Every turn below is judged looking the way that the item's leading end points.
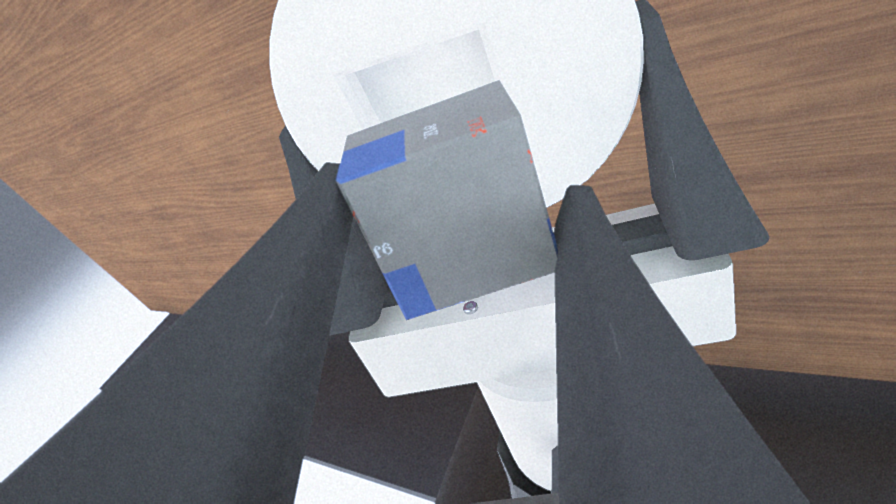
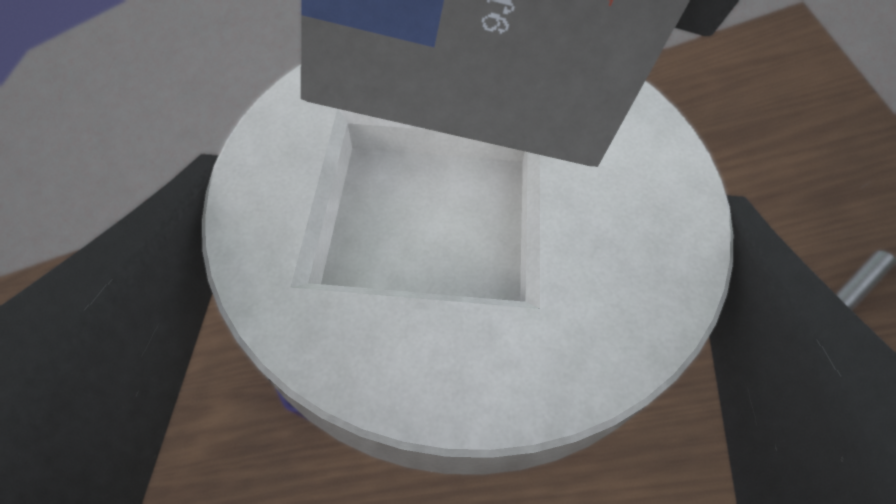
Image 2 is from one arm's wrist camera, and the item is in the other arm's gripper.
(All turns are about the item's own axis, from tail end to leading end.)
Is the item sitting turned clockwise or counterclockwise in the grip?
counterclockwise

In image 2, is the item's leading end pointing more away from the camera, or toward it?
away
